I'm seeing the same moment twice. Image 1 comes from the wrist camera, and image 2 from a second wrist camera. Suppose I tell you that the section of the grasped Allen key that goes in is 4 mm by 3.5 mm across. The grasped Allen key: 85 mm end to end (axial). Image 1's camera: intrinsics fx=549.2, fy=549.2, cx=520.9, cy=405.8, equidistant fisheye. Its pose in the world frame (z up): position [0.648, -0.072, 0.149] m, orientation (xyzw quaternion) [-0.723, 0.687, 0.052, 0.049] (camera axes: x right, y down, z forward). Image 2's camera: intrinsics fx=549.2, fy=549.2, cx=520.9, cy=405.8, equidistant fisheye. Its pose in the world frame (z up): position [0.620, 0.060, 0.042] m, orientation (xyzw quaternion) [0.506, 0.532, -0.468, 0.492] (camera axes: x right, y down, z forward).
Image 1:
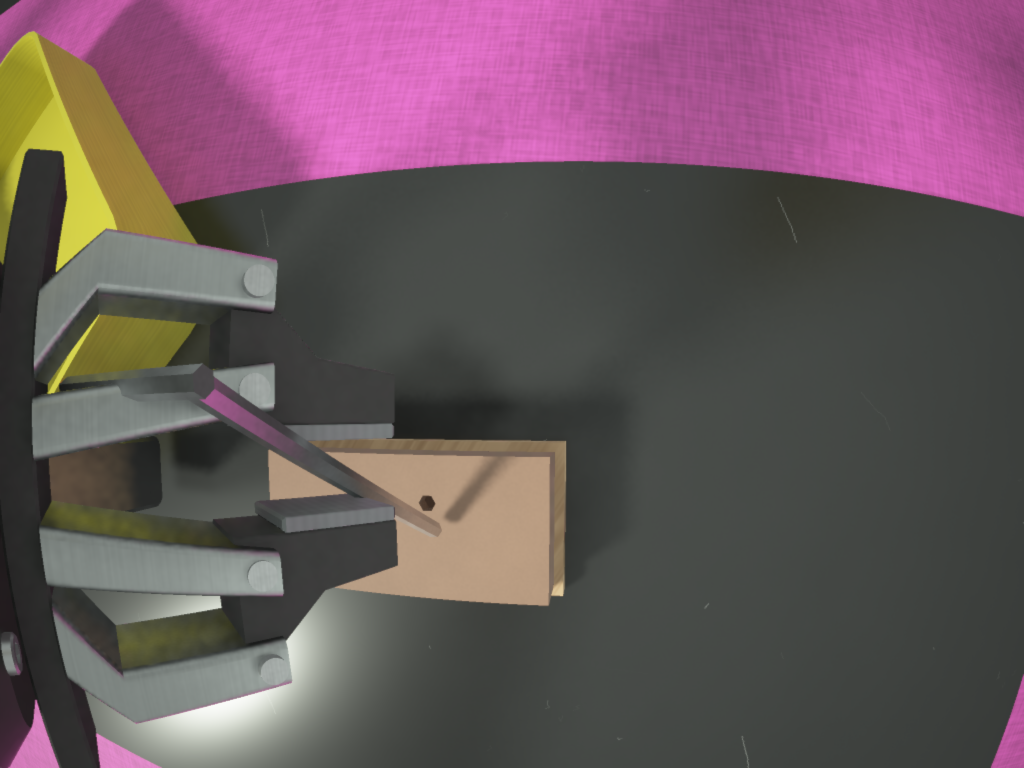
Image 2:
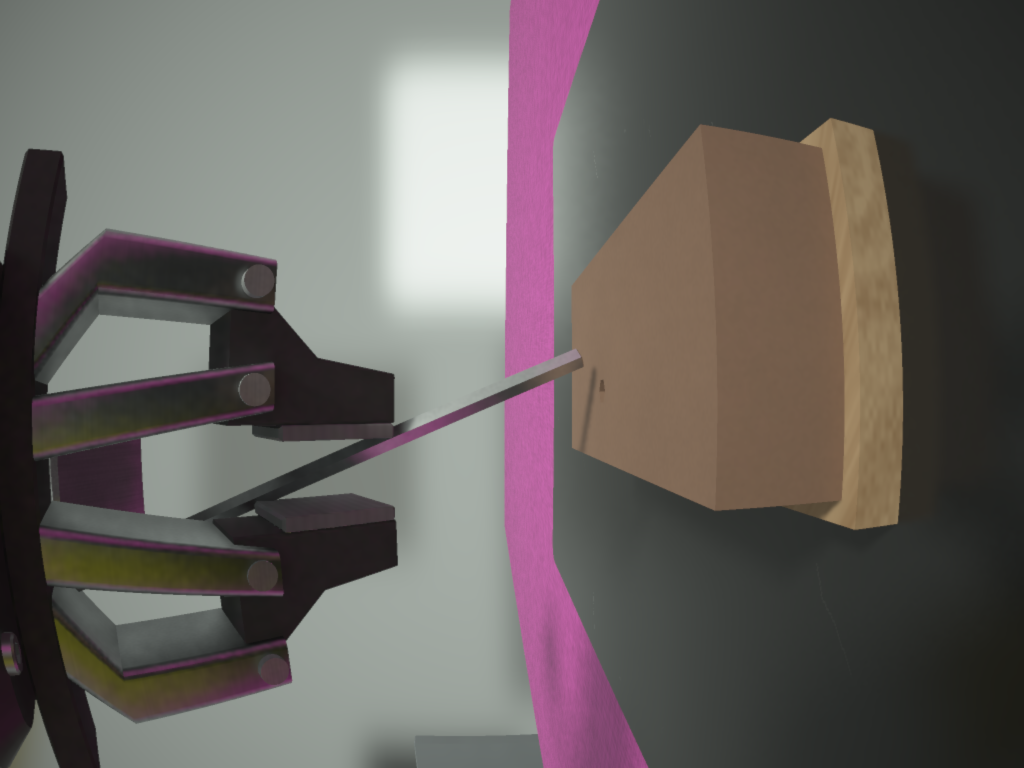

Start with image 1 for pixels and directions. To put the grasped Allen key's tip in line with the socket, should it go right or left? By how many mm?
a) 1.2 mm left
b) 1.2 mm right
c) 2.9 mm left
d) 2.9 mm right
c

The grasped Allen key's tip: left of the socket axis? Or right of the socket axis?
right

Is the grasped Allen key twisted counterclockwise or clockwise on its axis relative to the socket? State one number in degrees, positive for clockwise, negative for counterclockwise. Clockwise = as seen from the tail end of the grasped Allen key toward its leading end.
0.0

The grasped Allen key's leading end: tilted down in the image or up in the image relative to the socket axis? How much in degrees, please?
down, 23.2 degrees

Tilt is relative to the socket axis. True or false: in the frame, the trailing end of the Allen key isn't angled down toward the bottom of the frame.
True

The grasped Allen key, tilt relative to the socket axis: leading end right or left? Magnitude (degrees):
right, 4.0 degrees

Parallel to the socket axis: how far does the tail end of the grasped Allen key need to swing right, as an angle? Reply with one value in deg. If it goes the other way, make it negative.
4.0

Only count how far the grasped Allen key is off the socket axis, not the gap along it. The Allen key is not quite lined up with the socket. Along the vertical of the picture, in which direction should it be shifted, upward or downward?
Upward

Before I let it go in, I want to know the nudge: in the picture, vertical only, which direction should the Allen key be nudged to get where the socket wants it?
Up
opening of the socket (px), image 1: (427, 503)
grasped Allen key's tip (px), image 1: (434, 530)
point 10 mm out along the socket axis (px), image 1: (413, 510)
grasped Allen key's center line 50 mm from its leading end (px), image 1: (329, 469)
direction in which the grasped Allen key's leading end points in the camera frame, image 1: [0.20, 0.39, 0.90]
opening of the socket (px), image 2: (602, 391)
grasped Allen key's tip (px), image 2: (579, 357)
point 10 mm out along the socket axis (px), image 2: (544, 390)
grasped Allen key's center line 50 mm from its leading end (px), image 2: (315, 471)
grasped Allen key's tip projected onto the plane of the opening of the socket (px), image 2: (598, 358)
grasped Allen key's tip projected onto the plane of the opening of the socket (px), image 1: (438, 527)
